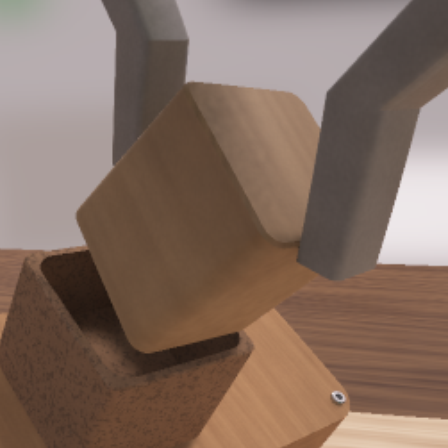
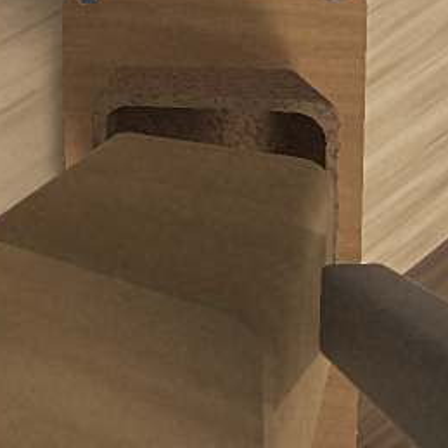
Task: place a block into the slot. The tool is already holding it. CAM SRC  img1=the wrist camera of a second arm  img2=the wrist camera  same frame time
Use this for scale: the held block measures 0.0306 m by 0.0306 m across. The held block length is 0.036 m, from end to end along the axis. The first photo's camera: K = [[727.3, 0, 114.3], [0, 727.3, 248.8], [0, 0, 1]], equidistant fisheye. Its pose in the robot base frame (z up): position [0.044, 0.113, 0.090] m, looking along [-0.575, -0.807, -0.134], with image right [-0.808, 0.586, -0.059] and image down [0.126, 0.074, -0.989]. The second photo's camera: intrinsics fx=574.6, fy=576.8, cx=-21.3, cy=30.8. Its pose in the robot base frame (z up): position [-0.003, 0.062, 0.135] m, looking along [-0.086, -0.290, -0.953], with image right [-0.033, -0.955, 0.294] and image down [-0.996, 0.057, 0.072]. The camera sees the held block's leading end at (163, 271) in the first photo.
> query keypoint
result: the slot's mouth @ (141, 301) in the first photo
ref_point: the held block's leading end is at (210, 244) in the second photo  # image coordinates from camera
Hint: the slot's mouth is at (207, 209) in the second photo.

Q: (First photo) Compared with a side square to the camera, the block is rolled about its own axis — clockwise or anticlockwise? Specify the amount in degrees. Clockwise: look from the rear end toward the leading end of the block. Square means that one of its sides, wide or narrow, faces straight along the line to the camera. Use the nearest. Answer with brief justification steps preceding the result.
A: Across its leading end, its midline runs from (133, 206) to (195, 339)
Square to the camera, that would run from (111, 213) to (214, 328)
So it's rolled about 24° clockwise
So: Clockwise, 24°
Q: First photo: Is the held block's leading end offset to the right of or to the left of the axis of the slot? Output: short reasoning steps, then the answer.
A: Leading end at (163, 271), slot at (141, 301)
Gap along the axis ≈ 7.8 mm
Pushed straight in, it lands at (149, 300)
Its miss has a component of 6.7 px to the right
Scale that way ≈ 5.12 px/mm
Offset = 6.7 / 5.12 = 1.3 mm
So: Right
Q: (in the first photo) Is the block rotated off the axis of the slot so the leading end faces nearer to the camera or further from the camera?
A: Further
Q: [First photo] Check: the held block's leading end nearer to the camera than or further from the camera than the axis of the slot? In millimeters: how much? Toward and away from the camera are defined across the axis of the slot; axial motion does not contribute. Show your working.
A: The first photo: leading end at (163, 271), slot at (141, 301)
The second photo: leading end at (210, 244), slot at (207, 209)
Let g be the gap along the axis, d the offset away from the first photo's camera, and s the offset to the right in the first photo
s ≈ 1.3 mm
In the first photo it looks 7.0 mm out along the axis: 0.78 g + 0.63 d = 7.0
In the second photo it looks -0.2 mm across the axis (right is positive): 0.56 d - 0.83 s = -0.2
Solving: g = 7.7 mm, d = 1.6 mm
So: Further, 1.6 mm
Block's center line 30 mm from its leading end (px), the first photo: (263, 180)
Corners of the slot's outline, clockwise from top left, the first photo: (32, 258), (160, 238), (248, 343), (116, 382)
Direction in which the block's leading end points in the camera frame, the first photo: [-0.50, 0.51, 0.70]
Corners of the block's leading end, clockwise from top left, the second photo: (112, 132), (329, 165), (325, 376), (119, 304)
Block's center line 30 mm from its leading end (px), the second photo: (123, 372)
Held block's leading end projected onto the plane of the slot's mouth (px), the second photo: (207, 222)
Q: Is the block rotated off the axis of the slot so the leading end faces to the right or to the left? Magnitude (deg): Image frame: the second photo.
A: Right, 19°
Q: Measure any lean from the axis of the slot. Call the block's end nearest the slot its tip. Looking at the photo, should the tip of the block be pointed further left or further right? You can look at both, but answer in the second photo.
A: It should be pointed further left.
